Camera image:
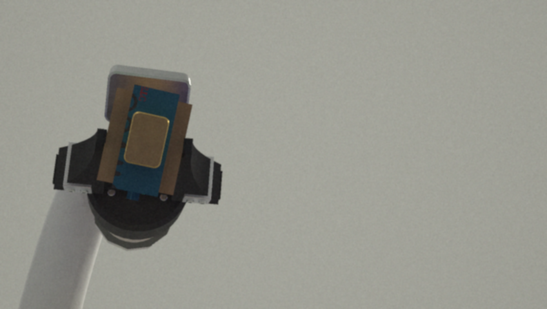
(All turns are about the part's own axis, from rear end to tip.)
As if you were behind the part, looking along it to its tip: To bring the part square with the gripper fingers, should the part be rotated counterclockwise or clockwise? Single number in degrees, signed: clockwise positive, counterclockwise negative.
+6
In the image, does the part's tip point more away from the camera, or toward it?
toward
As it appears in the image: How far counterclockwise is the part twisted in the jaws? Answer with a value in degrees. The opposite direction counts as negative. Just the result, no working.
-6
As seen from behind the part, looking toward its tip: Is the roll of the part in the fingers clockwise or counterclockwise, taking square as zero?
counterclockwise
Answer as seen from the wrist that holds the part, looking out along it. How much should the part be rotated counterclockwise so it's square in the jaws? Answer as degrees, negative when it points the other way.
-6
